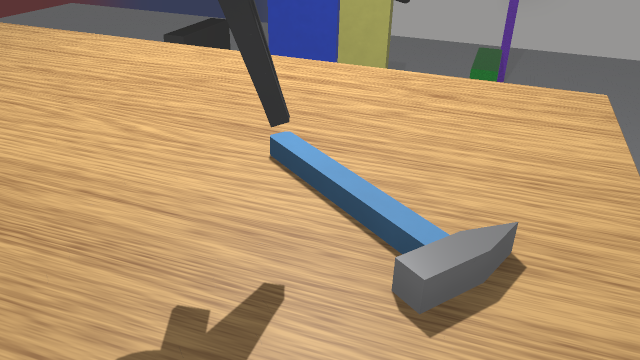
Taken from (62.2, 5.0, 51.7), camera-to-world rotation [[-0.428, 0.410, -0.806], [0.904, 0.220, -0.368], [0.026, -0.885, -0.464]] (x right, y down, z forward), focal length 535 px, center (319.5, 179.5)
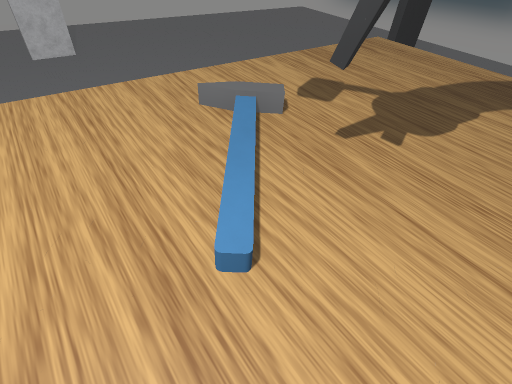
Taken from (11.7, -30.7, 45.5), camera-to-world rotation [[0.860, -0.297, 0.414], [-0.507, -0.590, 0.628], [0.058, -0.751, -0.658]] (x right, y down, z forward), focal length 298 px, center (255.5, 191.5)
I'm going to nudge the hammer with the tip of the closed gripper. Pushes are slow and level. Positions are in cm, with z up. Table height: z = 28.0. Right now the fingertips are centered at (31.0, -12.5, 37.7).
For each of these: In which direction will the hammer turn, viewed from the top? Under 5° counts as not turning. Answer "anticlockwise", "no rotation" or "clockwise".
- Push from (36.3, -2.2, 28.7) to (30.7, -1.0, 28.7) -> no rotation
